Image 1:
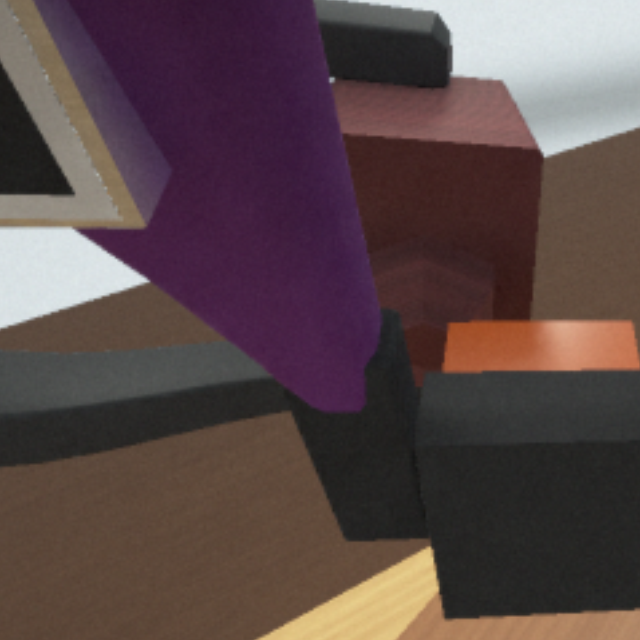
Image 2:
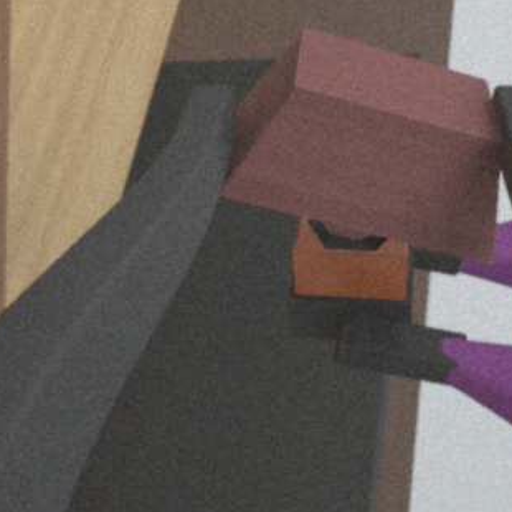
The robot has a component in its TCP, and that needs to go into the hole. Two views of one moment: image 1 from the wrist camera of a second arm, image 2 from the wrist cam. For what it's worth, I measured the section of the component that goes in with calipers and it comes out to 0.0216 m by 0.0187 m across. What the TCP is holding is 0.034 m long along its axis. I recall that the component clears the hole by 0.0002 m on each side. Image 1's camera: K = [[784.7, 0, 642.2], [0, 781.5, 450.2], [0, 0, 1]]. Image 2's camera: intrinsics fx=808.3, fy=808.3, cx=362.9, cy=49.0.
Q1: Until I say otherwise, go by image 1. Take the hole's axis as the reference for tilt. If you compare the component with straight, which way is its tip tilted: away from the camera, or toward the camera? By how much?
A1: Away from the camera, 18 degrees

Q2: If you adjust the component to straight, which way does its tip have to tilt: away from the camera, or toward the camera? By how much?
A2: Toward the camera, 18 degrees

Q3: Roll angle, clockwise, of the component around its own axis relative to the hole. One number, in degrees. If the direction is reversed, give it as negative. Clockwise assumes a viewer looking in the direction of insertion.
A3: -4

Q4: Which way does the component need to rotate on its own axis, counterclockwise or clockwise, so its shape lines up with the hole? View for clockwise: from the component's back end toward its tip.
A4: clockwise

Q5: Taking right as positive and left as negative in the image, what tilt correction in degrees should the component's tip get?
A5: -3°

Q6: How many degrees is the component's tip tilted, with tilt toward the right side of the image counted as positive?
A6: 3°

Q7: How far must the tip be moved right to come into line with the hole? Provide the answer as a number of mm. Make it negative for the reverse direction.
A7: 16.1

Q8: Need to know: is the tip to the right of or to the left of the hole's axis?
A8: left

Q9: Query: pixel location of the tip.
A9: (425, 347)

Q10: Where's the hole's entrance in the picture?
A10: (544, 399)

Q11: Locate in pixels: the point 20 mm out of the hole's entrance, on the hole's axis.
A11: (541, 316)

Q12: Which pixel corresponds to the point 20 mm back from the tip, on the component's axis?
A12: (430, 242)

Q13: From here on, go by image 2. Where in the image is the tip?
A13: (342, 220)

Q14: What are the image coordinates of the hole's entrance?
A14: (354, 222)

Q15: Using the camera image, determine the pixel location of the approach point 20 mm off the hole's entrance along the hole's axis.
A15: (353, 148)

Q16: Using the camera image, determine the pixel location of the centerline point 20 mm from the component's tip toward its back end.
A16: (374, 143)

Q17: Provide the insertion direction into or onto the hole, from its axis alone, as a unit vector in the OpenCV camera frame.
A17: [0.00, 0.89, 0.45]

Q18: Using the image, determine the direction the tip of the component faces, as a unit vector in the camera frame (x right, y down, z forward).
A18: [-0.31, 0.83, 0.46]

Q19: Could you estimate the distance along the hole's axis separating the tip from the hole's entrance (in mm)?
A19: 13.4

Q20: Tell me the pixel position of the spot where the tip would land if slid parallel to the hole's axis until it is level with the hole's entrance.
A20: (343, 271)

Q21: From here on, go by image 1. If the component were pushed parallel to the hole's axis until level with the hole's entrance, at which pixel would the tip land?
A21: (416, 407)
